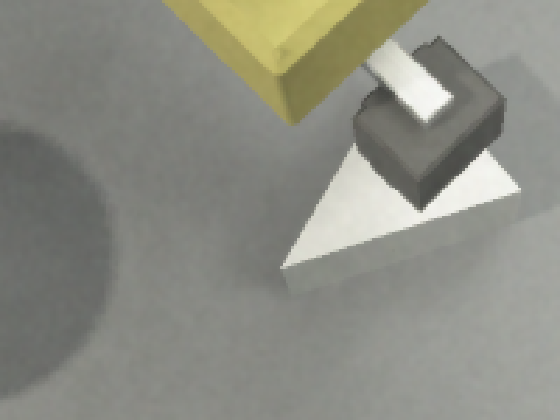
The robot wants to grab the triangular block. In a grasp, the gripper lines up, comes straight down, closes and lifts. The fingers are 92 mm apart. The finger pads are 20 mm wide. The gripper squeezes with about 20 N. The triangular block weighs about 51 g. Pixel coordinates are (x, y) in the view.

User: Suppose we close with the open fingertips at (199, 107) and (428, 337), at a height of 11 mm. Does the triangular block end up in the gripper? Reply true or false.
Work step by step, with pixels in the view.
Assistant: Way in: clear.
The fingers overlap it by 27 mm from their tips.
Width at the pads: 20 mm
Once gripped, the pads press on it about 20° from head-on.
Weight: about 51 g
Center of mass: (404, 188), 23 mm horizontally from the middle of where it's gripped
The pads can hold that.
Answer: true
